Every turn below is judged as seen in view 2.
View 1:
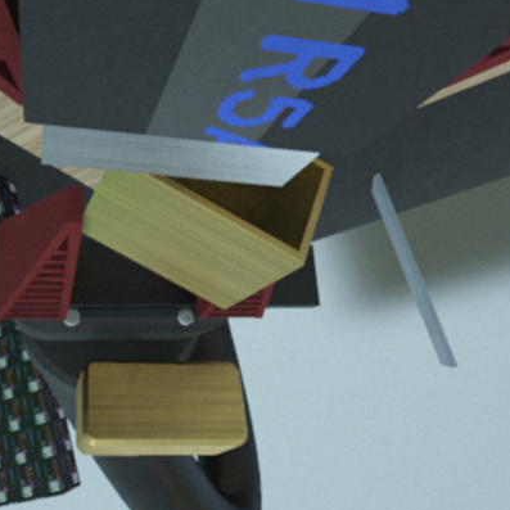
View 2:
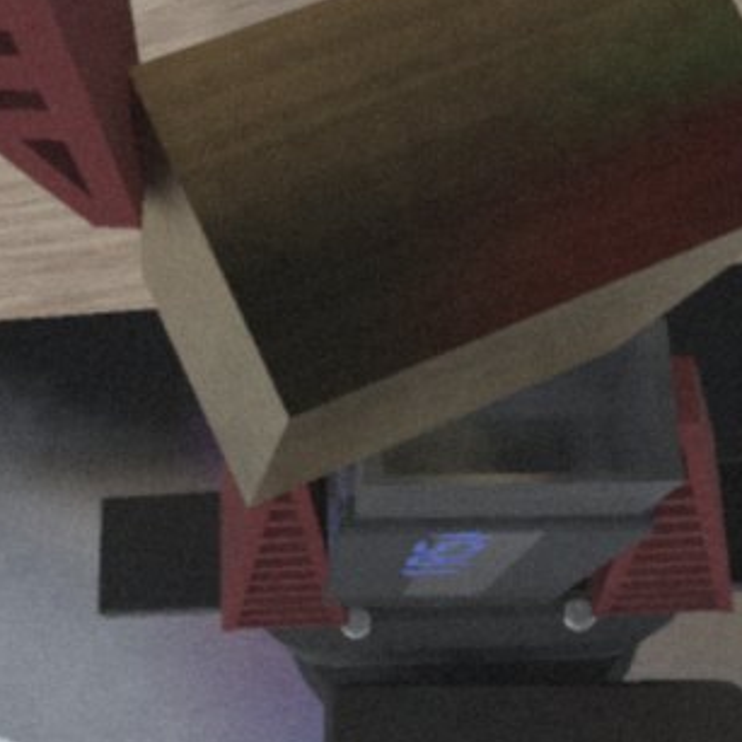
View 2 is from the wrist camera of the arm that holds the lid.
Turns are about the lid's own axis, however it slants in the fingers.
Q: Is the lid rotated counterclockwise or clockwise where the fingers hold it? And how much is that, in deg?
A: Counterclockwise, 27°
